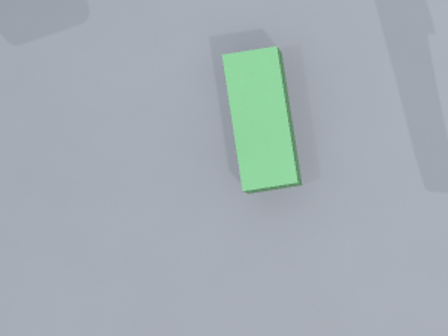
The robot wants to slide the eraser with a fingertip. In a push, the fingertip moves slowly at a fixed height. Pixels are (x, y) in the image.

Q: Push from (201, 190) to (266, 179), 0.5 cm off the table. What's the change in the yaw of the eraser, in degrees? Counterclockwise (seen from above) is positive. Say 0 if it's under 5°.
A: 28
